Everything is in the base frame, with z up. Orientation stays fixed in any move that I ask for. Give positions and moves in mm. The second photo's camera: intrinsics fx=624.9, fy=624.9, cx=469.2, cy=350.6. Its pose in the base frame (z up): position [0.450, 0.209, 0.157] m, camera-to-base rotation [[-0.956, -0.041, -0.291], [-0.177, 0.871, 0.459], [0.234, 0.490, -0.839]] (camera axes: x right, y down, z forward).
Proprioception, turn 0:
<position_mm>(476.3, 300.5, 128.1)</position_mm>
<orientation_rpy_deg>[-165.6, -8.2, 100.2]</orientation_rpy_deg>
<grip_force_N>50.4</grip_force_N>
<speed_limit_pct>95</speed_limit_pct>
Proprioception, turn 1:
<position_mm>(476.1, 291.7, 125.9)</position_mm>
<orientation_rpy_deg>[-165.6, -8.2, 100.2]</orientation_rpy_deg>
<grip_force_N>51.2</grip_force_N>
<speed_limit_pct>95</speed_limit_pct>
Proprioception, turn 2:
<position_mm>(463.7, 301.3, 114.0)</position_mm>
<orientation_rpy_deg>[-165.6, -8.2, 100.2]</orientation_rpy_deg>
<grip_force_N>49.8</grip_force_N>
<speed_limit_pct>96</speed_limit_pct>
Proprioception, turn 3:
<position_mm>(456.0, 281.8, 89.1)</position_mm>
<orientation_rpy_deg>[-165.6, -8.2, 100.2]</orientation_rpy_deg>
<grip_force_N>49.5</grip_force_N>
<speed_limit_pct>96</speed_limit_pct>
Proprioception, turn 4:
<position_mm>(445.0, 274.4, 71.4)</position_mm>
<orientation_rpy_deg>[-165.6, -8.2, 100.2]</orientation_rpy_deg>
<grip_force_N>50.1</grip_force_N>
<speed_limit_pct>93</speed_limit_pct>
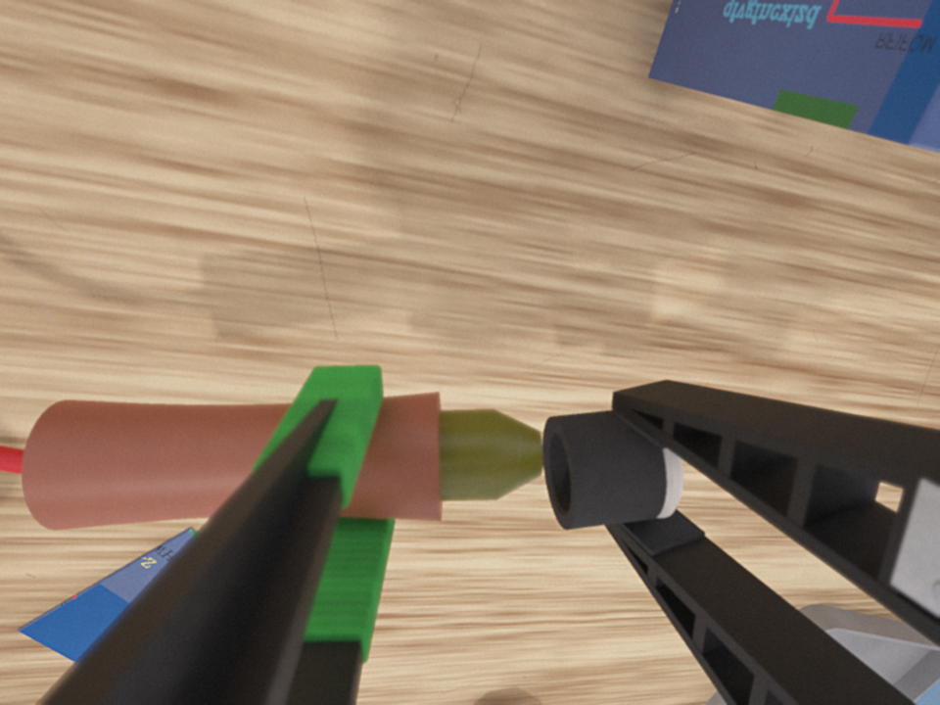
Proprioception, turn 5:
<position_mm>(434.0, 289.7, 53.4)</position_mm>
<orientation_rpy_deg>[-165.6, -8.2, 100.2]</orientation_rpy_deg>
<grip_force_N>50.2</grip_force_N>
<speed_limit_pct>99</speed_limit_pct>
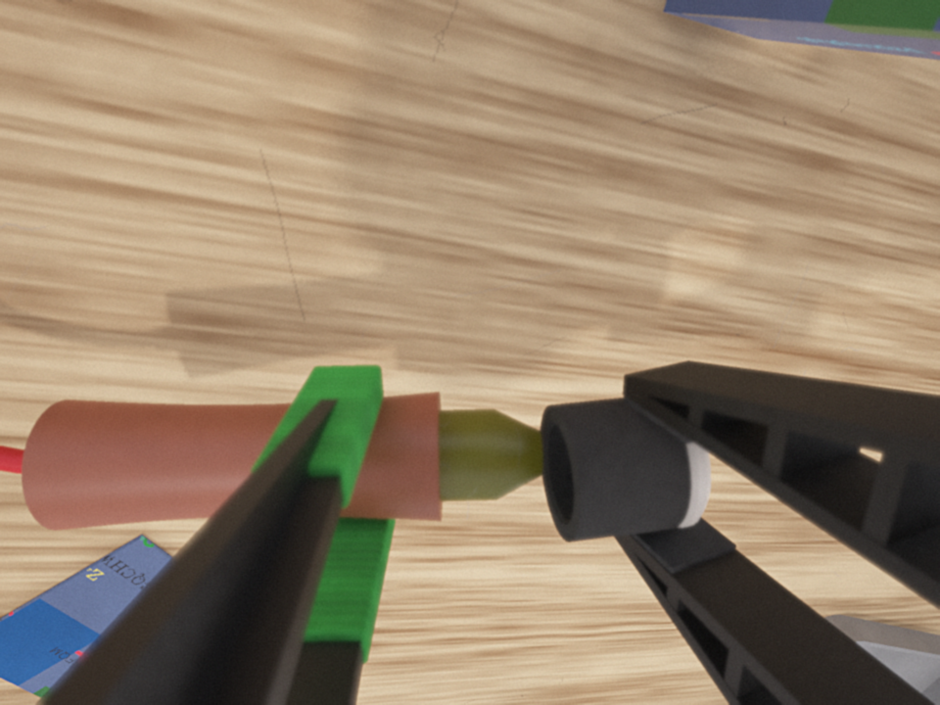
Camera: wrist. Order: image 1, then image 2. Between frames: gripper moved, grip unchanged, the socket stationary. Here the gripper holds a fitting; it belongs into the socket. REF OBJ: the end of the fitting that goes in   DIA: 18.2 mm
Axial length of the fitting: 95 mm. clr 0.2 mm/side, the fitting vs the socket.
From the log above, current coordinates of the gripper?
(434.0, 289.7, 53.4)
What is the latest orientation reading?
[-165.6, -8.2, 100.2]
